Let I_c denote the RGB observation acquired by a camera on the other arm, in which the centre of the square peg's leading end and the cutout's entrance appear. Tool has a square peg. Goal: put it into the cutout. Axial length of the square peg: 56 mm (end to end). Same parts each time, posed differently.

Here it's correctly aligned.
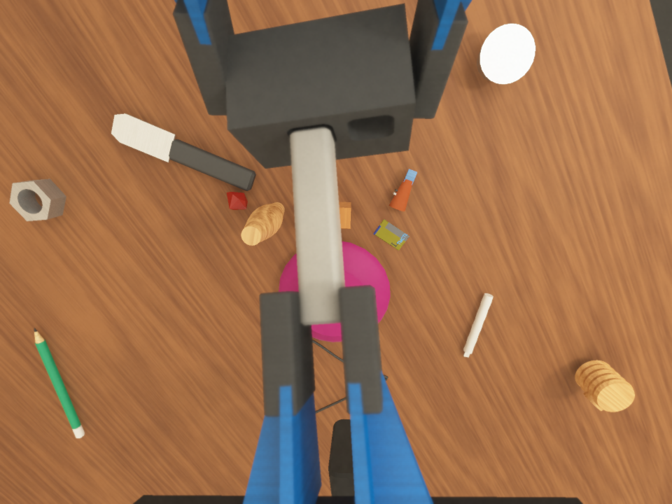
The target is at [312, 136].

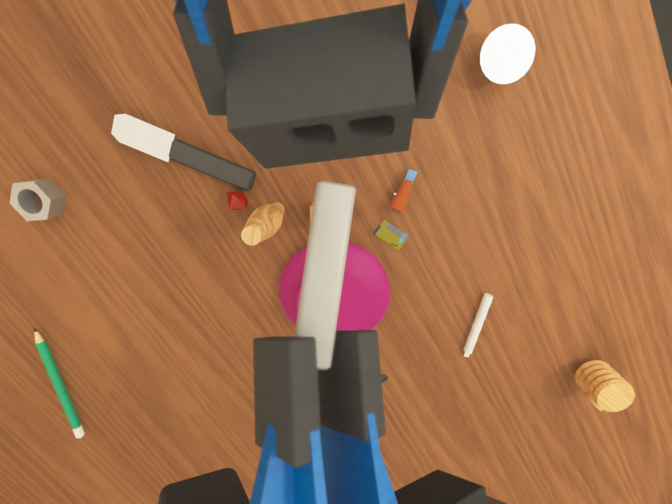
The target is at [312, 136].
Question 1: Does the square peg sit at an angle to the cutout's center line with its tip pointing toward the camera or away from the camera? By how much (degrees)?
toward, 6.8°
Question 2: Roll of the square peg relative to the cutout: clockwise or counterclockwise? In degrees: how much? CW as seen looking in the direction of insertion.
clockwise, 13.8°
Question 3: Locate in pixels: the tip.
[335, 186]

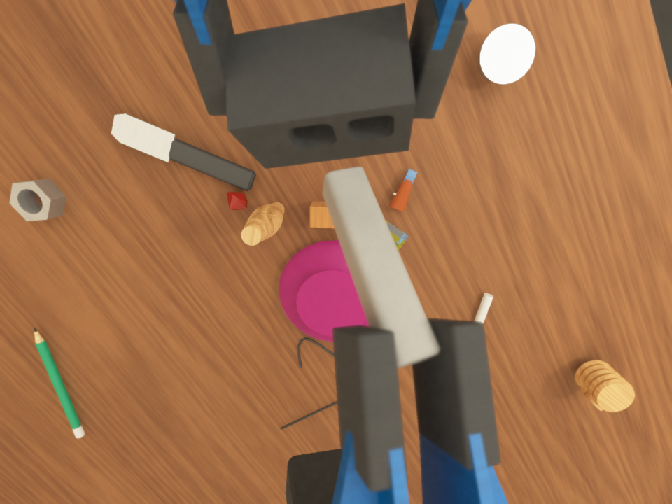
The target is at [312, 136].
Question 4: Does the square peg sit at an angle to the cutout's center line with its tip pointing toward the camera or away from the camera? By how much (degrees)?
away, 16.3°
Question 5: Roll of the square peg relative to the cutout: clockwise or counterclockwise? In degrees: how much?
clockwise, 18.1°
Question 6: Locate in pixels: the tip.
[341, 180]

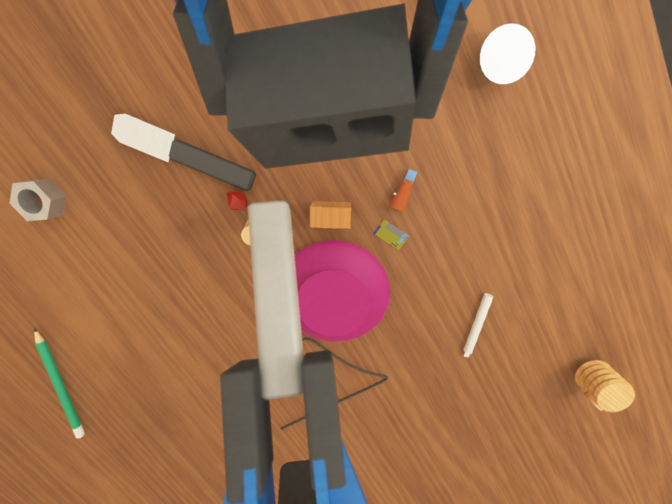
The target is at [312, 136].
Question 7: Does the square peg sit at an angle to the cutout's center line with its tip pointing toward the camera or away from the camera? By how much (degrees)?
away, 1.2°
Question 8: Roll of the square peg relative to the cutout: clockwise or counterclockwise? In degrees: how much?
clockwise, 11.0°
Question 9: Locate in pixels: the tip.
[269, 206]

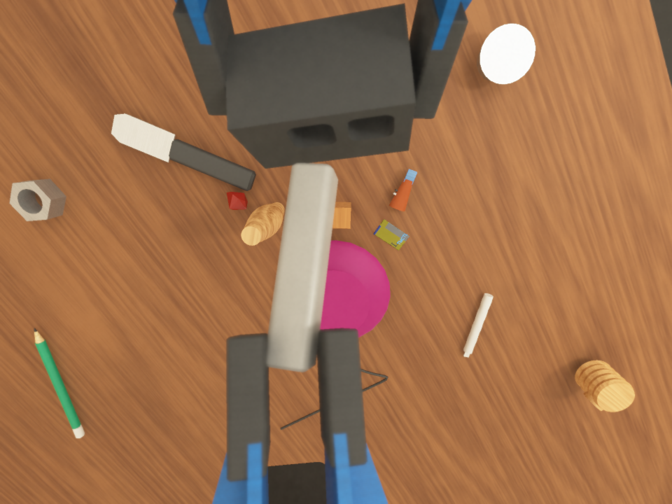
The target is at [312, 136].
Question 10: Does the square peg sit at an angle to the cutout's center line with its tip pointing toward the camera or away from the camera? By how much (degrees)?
away, 1.0°
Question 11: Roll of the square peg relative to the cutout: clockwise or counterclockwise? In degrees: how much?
counterclockwise, 1.7°
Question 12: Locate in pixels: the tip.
[316, 170]

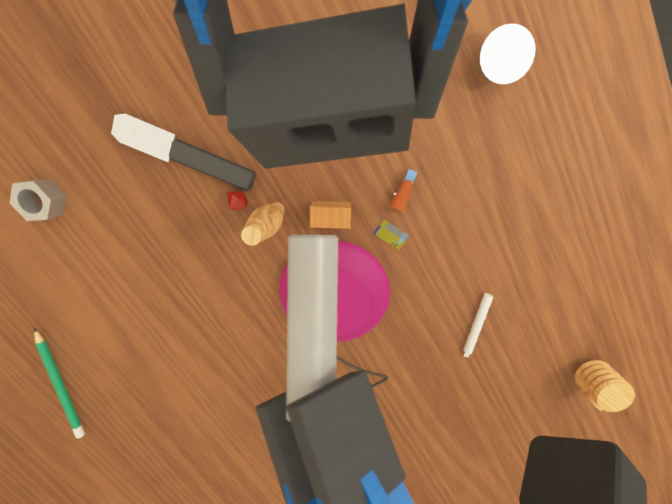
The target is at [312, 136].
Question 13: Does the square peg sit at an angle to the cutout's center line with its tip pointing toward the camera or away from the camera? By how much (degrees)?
toward, 10.3°
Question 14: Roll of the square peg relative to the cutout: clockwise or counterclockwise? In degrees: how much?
counterclockwise, 20.3°
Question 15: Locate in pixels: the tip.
[313, 235]

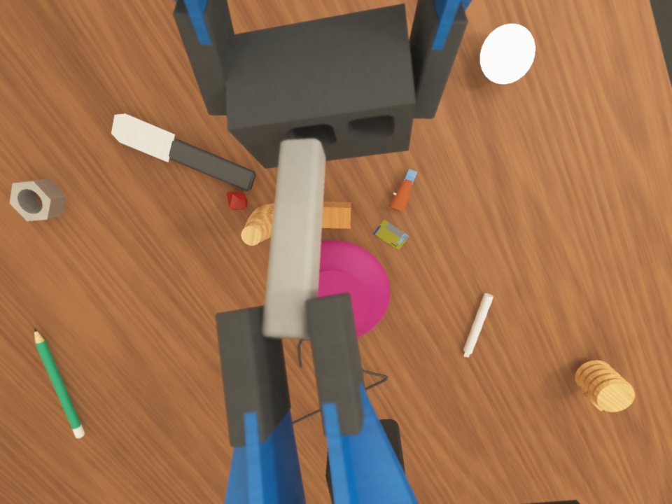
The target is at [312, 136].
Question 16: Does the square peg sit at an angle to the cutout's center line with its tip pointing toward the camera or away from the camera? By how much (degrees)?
away, 8.7°
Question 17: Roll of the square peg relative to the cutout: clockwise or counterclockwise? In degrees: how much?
0.0°
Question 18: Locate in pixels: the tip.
[303, 149]

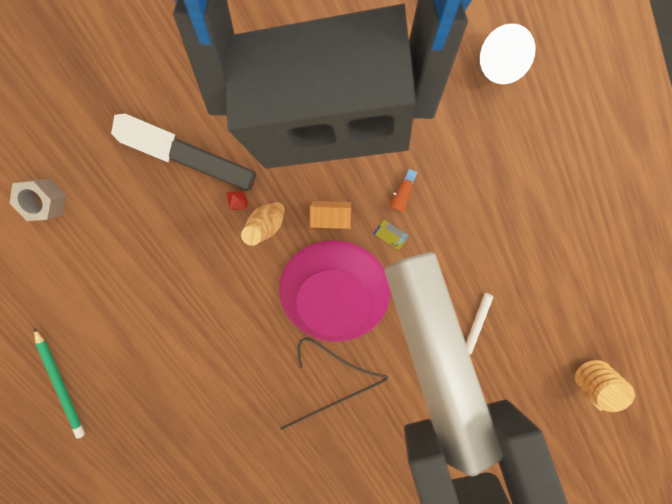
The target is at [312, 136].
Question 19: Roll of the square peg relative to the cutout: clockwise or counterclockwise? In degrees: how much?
clockwise, 28.7°
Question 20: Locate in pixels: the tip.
[408, 259]
